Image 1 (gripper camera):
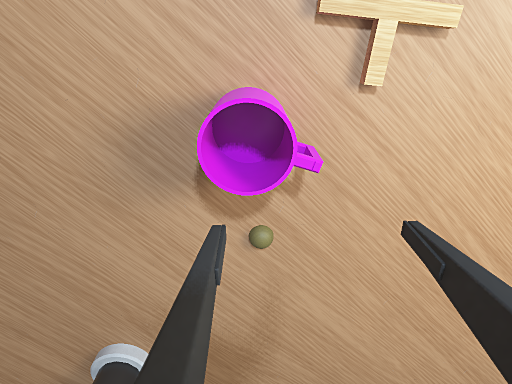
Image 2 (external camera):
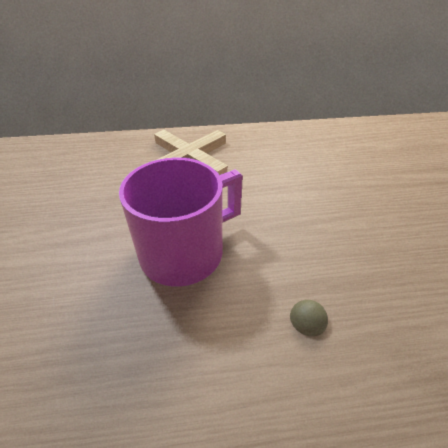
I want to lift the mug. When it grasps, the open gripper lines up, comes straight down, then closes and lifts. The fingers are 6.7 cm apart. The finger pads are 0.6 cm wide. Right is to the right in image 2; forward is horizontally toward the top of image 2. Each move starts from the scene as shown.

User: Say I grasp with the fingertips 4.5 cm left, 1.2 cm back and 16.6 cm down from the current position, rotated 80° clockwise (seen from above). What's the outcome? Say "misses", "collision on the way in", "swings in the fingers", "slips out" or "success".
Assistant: success

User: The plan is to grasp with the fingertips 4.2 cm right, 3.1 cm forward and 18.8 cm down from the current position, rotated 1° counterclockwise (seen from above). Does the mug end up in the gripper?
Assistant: No.
